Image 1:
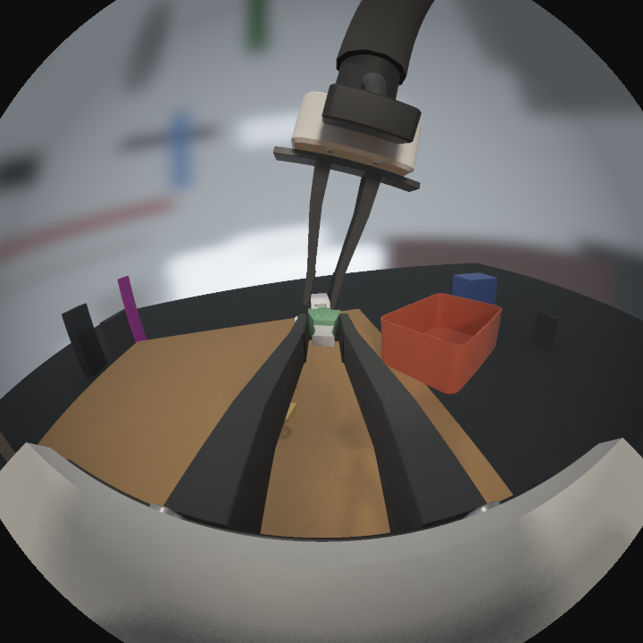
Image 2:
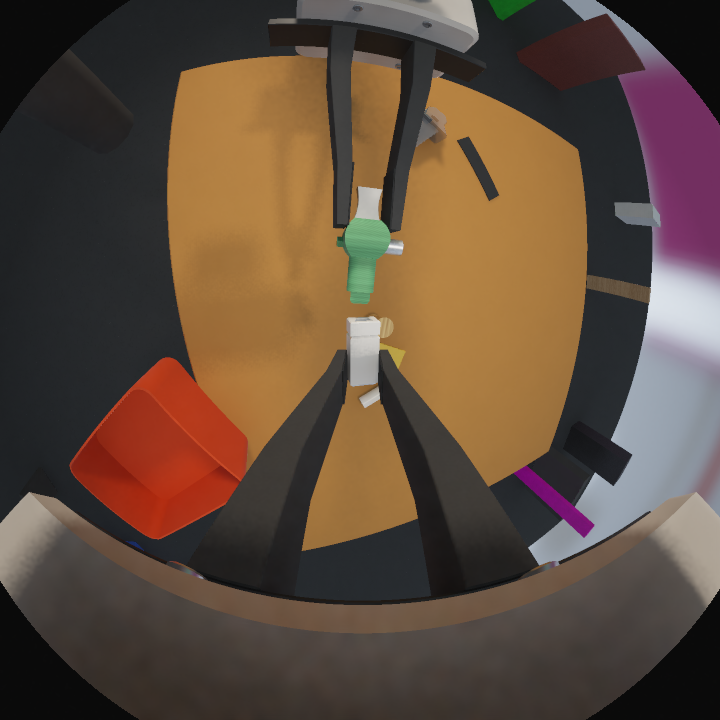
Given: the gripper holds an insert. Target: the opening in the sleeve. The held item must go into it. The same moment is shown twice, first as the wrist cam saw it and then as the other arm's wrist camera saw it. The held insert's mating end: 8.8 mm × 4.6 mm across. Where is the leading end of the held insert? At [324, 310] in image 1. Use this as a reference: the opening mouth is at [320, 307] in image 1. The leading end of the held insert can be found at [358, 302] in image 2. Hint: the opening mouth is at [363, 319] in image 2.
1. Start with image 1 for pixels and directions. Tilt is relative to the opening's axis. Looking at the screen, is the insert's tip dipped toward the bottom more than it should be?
No
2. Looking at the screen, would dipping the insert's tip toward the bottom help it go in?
Yes
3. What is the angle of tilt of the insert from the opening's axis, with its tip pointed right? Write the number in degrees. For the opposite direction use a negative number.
4
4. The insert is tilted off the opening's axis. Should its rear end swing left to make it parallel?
no
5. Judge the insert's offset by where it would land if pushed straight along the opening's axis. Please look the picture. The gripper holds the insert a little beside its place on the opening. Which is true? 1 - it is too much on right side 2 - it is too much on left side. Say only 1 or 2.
1
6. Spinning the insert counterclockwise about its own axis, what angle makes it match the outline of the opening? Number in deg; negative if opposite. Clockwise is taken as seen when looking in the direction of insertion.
6
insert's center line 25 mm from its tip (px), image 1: [323, 322]
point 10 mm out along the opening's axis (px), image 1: [321, 311]
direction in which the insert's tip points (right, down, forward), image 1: [0.01, -0.32, 0.95]
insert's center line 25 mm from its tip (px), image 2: [363, 248]
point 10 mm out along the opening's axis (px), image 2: [363, 298]
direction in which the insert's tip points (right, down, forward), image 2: [-0.09, 0.93, 0.35]
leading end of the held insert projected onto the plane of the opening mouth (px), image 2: [358, 319]
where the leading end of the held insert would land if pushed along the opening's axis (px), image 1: [323, 308]
